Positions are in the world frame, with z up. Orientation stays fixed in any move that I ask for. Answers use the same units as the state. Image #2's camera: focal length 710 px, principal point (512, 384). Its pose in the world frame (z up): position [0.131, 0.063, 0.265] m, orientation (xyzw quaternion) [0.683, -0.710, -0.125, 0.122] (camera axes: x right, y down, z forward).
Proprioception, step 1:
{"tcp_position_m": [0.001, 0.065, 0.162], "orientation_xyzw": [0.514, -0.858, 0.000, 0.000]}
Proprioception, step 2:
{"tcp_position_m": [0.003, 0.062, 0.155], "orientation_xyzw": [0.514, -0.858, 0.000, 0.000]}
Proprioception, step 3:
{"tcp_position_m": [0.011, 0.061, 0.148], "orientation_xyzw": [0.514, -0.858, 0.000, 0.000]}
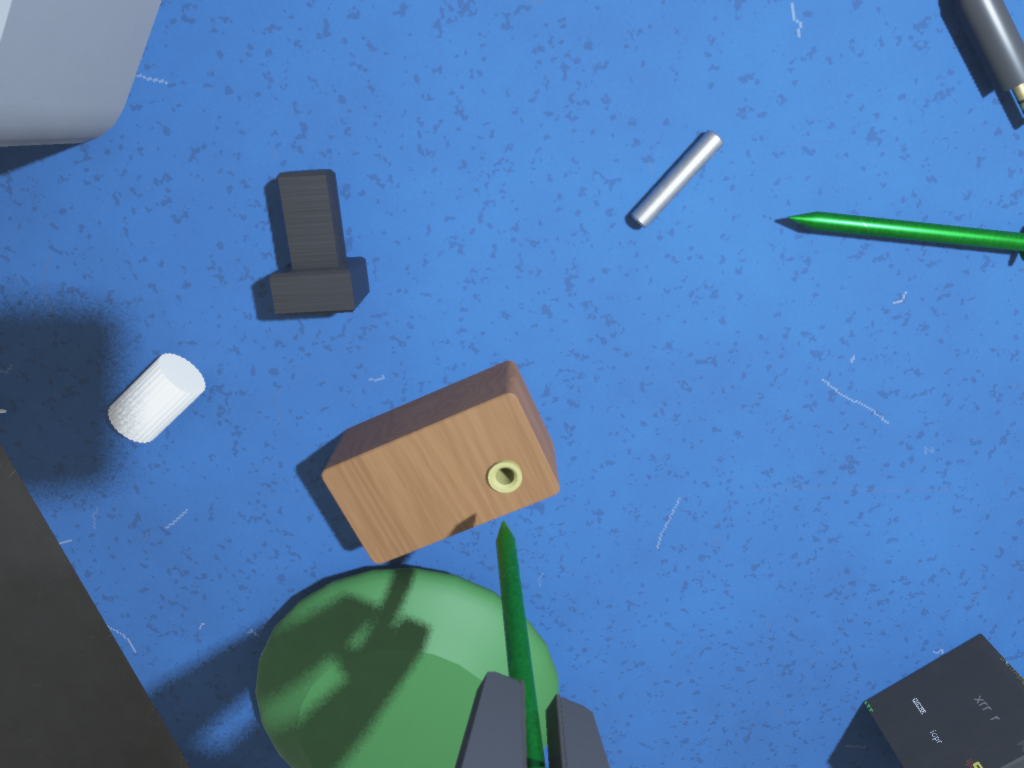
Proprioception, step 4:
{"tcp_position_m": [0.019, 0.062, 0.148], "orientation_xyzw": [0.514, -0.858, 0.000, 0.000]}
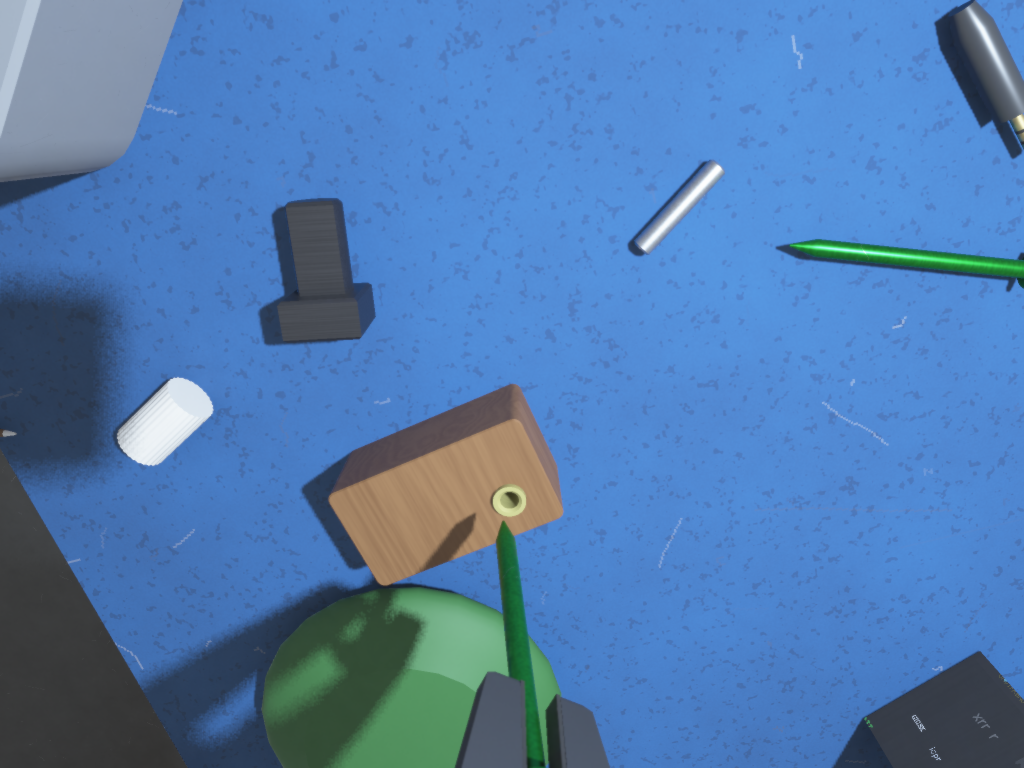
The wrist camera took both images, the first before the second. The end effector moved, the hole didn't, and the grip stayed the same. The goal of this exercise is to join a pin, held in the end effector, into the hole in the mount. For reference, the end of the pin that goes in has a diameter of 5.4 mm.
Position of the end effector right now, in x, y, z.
[0.019, 0.062, 0.148]
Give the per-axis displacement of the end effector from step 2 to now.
[0.016, 0.000, -0.007]
